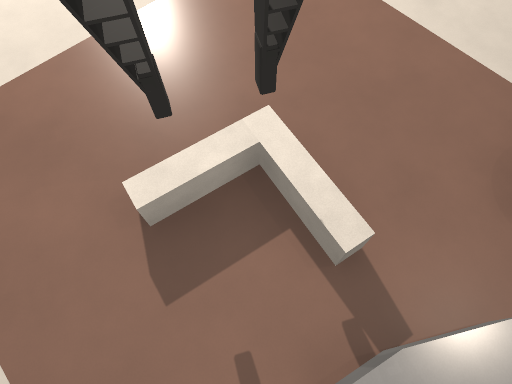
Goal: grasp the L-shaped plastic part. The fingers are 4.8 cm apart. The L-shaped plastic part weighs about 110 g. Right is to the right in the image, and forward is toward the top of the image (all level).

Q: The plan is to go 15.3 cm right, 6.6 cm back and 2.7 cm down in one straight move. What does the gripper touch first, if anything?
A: Nothing
